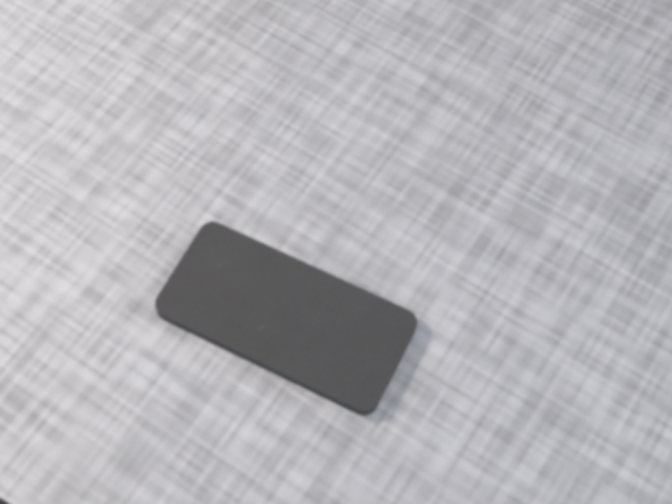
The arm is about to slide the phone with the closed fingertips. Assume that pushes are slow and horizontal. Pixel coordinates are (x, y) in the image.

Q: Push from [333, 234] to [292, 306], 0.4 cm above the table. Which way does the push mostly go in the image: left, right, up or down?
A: down

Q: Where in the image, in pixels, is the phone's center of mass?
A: [285, 315]

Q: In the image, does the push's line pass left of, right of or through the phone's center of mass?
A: Through it

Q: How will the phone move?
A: It slides along with almost no turn.
